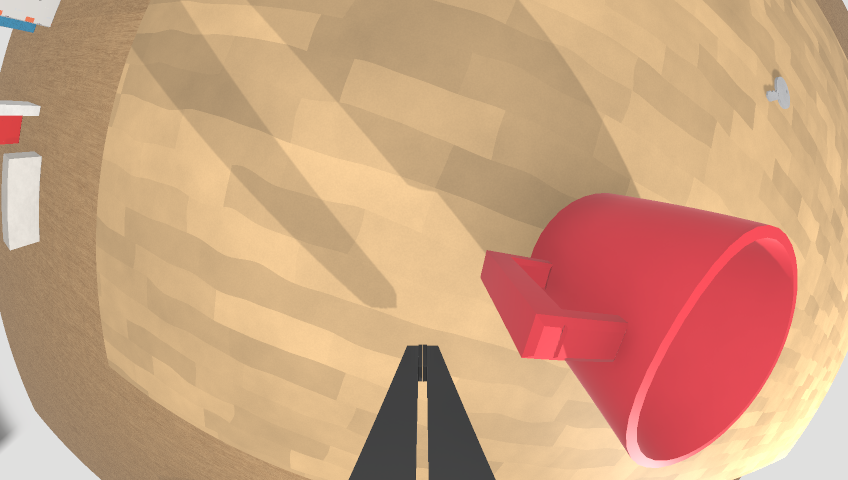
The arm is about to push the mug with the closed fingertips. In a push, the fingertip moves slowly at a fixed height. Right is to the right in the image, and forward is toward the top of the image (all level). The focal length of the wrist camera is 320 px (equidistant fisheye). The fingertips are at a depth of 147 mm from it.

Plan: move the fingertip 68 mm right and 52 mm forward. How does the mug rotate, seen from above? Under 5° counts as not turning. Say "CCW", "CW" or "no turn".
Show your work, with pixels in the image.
The push goes from (422, 351) to (570, 245).
In the image, it goes mostly right.
The center of mass is at (633, 300). Projected to the push's height, it's at (602, 279).
The push's line passes above the center of mass.
Pushing right, above the center of mass, turns it clockwise.
Answer: CW

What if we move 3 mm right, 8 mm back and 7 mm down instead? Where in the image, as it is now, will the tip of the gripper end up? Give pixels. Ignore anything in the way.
(428, 357)

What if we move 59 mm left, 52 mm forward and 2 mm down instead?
(293, 245)
